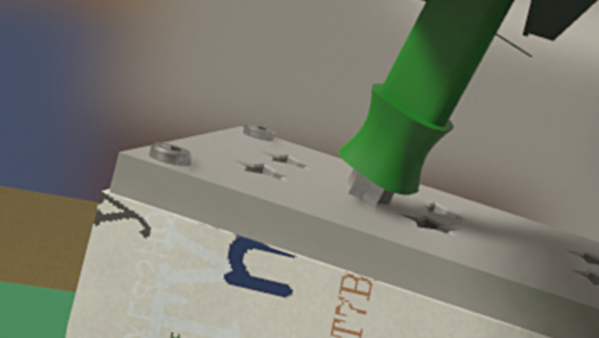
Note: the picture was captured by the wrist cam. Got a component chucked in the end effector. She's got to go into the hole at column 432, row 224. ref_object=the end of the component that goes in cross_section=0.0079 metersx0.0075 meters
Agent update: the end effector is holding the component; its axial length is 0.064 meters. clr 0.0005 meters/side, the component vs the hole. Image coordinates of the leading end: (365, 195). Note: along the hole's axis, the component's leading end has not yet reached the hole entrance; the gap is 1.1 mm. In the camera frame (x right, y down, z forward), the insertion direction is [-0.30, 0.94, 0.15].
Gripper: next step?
Tilt the component's rear end 11° left and 10° away from the camera, pivoting on its leading end. Twist it 18° counterclockwise, as seen from its rear end. Move the component 12 mm right and 1 mm toward the camera. Then push it straight in.
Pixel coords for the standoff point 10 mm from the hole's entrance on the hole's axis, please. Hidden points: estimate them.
(450, 167)
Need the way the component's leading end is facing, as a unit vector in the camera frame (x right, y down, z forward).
[-0.47, 0.83, 0.31]
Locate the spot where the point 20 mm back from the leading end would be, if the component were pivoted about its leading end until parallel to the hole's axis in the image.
(400, 79)
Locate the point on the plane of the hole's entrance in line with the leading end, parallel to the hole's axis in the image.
(363, 202)
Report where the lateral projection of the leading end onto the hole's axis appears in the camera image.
(434, 218)
